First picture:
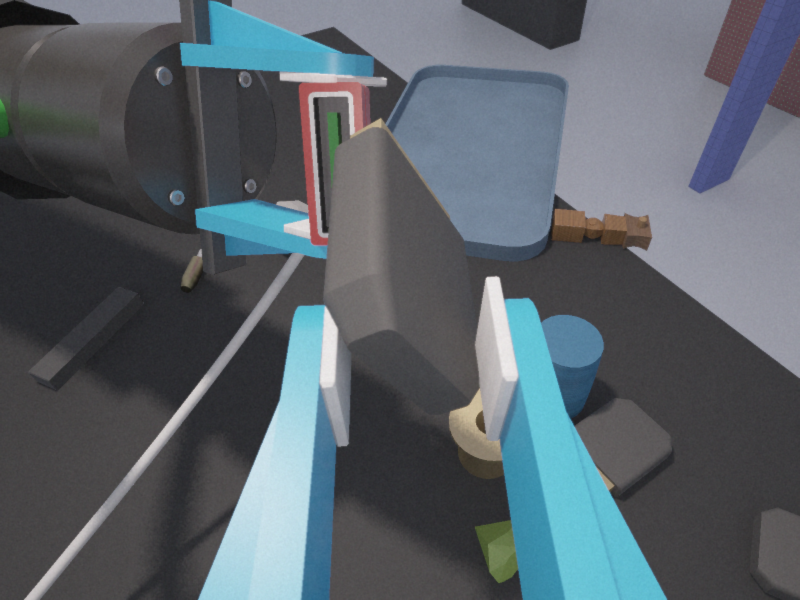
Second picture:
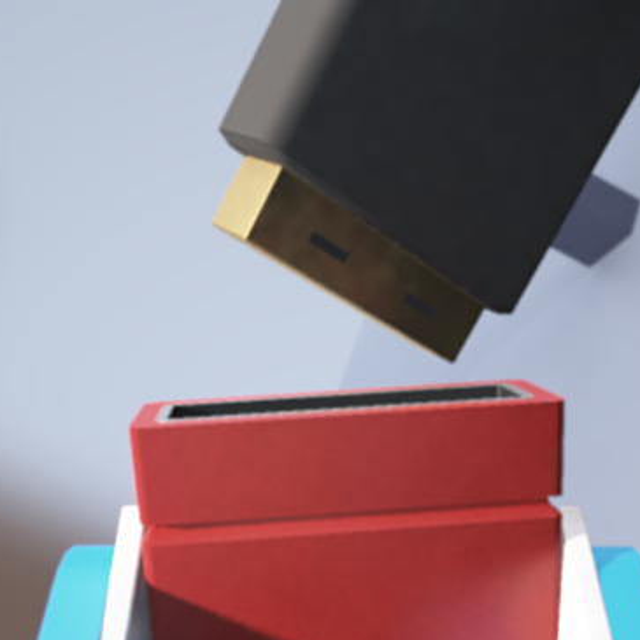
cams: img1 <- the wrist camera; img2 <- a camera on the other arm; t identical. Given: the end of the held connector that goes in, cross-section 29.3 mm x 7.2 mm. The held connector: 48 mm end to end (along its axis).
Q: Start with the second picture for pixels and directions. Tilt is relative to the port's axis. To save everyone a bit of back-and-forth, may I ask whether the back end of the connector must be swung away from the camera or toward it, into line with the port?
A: Toward
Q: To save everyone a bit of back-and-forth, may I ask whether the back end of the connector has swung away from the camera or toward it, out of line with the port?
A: Away
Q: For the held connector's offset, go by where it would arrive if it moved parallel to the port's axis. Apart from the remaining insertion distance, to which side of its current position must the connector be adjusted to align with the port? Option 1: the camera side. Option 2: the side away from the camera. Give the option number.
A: 1
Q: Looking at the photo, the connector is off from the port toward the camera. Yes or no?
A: No
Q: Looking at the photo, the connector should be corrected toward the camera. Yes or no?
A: Yes
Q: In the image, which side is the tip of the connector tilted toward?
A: Left
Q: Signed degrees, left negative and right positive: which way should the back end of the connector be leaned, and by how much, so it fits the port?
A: -31°
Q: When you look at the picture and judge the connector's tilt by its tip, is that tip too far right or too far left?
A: The tip is too far left.
